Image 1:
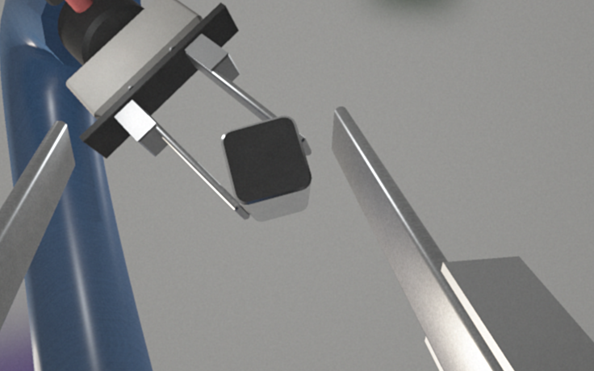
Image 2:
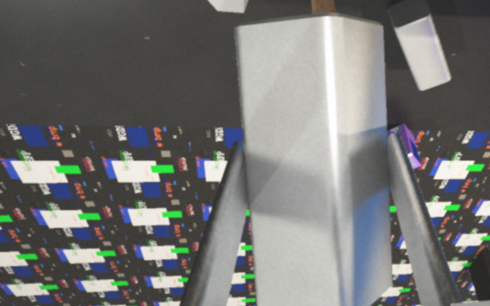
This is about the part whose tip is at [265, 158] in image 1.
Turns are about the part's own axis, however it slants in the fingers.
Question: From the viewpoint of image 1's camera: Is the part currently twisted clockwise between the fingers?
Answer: Yes
